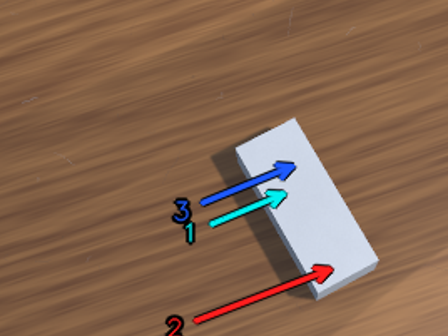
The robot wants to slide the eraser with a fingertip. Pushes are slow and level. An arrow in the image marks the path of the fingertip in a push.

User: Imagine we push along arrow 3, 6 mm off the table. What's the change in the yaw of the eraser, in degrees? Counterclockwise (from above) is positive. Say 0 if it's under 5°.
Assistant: -48
